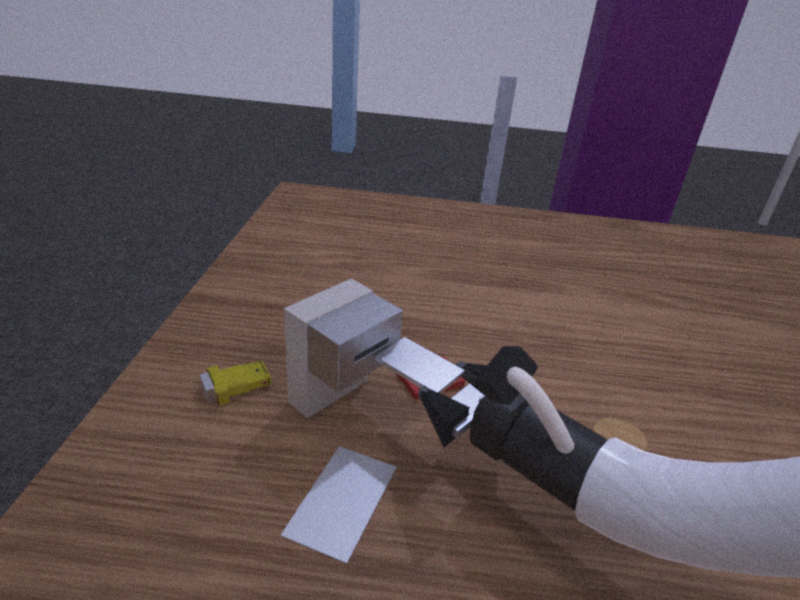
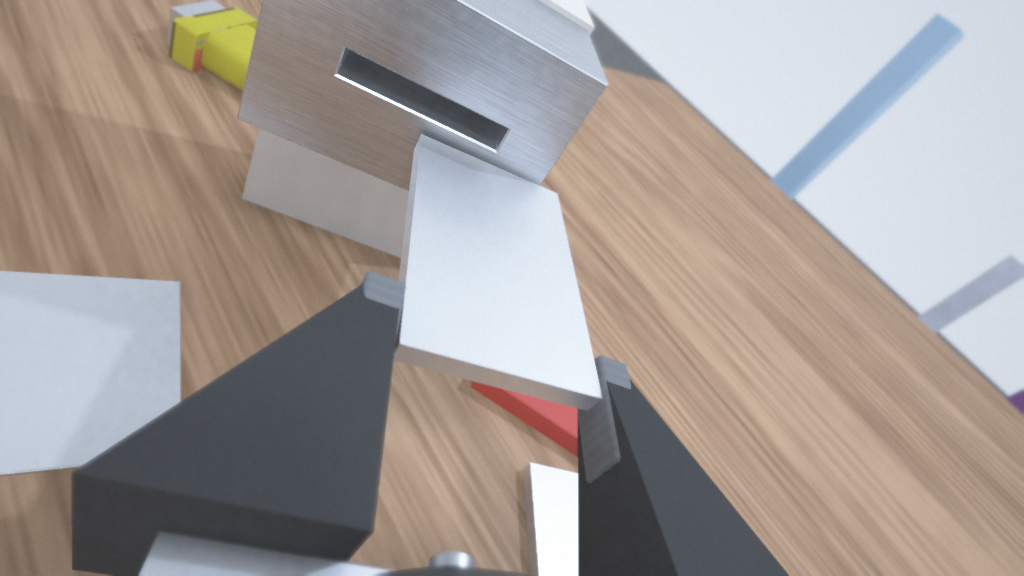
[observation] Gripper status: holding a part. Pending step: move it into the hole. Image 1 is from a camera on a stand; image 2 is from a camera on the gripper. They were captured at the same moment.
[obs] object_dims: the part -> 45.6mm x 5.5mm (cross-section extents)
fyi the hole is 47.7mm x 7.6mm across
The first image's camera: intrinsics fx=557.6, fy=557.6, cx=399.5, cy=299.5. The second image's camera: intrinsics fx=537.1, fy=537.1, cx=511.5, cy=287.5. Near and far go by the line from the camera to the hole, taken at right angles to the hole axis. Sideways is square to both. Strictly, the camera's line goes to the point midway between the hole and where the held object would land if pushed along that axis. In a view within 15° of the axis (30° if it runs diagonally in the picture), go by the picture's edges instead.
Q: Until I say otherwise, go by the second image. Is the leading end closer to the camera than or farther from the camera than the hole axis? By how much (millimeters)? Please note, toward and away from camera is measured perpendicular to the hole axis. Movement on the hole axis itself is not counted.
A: 18.3 mm farther
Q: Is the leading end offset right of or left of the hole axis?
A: Right
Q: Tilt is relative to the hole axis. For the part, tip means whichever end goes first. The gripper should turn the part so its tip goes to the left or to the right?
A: So the tip goes to the right.
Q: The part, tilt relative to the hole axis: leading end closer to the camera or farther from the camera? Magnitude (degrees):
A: 1° closer
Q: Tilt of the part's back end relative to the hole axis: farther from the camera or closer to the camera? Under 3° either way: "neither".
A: neither
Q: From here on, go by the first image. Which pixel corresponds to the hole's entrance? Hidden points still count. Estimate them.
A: [372, 349]
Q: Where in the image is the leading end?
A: [390, 348]
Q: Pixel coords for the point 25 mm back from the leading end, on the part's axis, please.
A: [409, 359]
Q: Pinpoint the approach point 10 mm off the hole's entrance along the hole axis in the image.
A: [379, 354]
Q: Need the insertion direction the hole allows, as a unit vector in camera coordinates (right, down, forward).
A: [-0.73, -0.41, 0.55]
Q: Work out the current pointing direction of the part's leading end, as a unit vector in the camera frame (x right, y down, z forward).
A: [-0.76, -0.39, 0.51]
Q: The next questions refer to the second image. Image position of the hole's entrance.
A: [426, 103]
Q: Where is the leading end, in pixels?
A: [488, 172]
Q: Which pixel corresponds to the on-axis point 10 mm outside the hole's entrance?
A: [422, 119]
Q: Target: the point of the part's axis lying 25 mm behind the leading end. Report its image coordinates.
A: [492, 223]
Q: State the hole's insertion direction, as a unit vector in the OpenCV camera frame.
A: [-0.03, -0.68, 0.73]
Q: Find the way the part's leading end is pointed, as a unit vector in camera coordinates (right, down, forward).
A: [-0.07, -0.70, 0.71]
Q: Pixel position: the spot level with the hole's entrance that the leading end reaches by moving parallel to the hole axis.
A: [488, 169]
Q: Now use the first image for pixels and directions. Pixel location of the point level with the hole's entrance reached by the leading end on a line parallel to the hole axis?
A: [389, 347]
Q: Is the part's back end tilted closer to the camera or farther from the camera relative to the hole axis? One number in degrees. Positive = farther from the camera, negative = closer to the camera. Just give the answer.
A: 2
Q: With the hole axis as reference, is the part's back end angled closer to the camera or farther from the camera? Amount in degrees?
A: 2° farther
